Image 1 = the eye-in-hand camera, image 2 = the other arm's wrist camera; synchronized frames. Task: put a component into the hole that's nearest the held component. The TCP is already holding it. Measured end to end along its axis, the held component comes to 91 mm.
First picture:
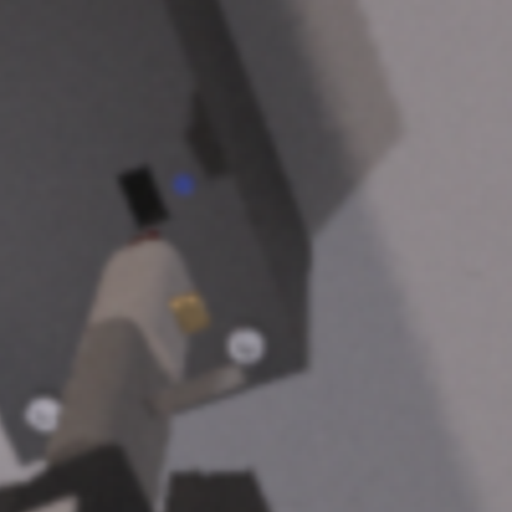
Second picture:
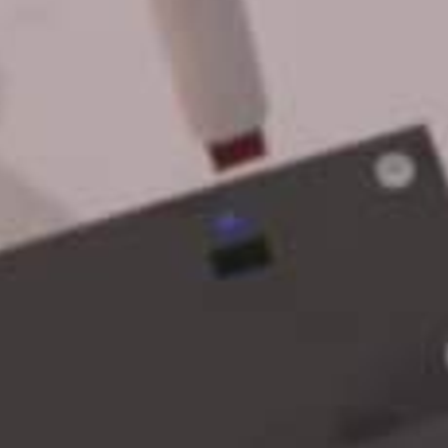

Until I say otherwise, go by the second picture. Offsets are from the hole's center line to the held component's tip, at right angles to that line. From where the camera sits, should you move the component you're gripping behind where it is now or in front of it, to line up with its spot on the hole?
In front
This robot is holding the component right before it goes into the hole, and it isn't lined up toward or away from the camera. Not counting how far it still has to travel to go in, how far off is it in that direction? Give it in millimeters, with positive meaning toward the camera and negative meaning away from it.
-2 mm
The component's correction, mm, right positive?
-2 mm
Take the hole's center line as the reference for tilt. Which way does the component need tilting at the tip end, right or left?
Left
